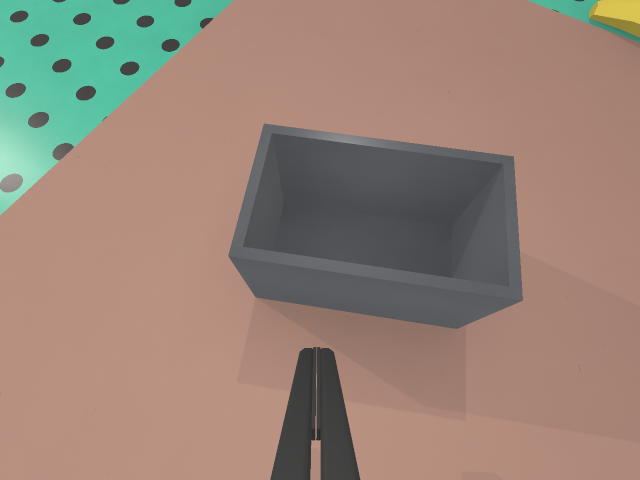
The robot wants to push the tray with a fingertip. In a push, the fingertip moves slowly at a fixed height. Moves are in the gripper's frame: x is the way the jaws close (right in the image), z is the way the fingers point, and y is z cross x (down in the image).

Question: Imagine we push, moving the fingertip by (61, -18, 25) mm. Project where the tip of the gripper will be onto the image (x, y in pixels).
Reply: (490, 261)

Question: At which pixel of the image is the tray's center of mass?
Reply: (367, 239)

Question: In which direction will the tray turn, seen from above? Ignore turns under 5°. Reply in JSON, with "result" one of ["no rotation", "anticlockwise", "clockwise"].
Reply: {"result": "anticlockwise"}
